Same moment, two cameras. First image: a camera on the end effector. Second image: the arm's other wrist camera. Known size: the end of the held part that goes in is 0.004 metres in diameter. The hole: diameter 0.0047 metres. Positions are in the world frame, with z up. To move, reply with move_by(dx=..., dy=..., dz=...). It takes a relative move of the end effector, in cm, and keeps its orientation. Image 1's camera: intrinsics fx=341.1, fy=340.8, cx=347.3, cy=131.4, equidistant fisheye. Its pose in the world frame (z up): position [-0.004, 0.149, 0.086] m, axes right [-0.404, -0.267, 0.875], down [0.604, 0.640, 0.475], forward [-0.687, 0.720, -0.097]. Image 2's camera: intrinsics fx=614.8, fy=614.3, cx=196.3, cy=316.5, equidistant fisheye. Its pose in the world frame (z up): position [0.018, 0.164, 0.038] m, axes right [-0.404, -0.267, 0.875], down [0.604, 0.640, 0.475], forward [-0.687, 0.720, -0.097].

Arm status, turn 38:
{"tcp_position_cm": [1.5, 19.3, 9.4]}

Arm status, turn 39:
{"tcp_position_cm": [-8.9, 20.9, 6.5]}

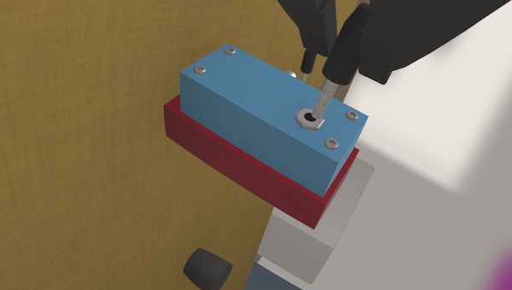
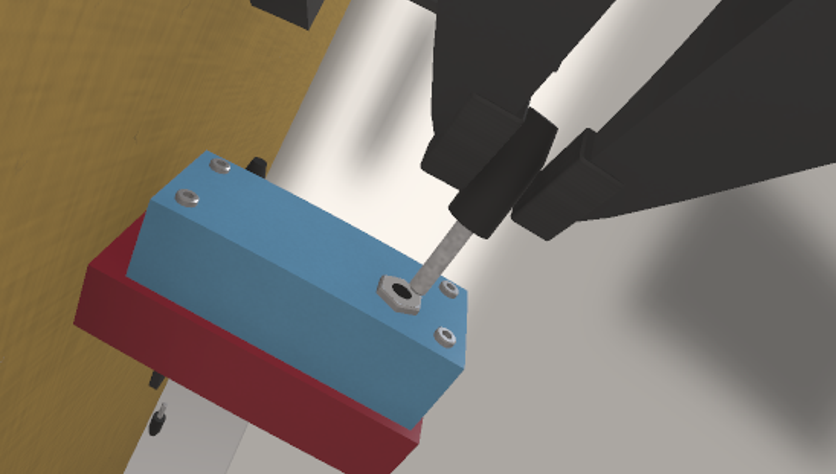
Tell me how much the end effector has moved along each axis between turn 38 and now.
[-10.4, 1.6, -2.9]
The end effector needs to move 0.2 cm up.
move_by(dx=0.0, dy=0.0, dz=0.2)
